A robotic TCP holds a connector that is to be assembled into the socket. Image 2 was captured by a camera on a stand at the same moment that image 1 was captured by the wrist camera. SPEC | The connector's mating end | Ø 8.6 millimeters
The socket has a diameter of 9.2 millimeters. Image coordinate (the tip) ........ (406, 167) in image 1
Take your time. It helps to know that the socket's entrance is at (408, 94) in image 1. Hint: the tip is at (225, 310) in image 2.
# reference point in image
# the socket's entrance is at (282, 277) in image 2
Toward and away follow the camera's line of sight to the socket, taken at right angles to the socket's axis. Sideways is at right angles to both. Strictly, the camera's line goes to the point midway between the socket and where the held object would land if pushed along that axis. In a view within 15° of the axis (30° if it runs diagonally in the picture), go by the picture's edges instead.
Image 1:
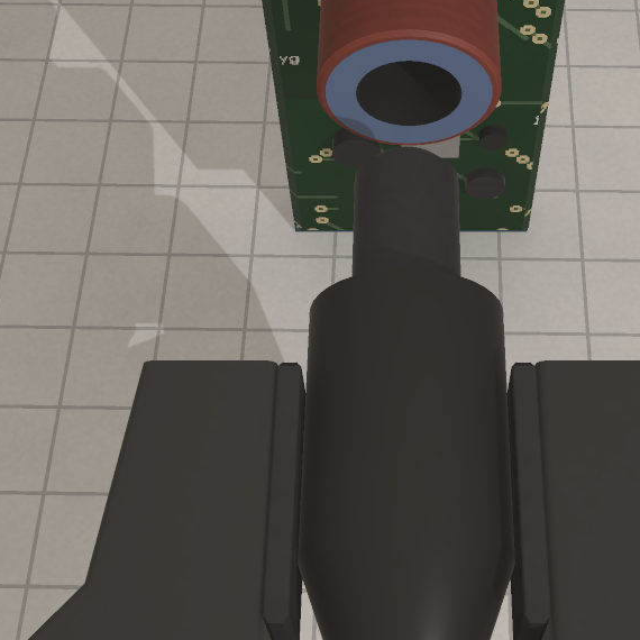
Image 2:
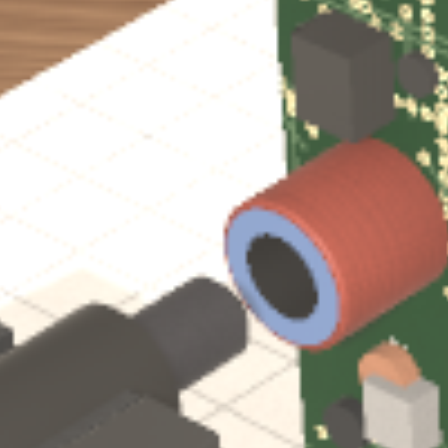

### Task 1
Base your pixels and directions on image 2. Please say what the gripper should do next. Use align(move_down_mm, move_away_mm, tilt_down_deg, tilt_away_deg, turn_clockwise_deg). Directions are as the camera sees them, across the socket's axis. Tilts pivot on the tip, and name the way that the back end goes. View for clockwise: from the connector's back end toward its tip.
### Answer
align(0.2, -0.1, 0, 0, 0)
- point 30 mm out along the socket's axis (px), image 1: (409, 416)
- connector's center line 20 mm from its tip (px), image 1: (406, 388)
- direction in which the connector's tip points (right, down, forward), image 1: [0.00, -0.84, 0.54]
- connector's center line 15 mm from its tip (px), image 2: (115, 379)
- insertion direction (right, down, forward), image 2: [0.77, -0.37, 0.51]
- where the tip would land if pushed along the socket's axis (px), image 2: (280, 275)
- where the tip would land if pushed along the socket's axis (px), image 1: (406, 93)
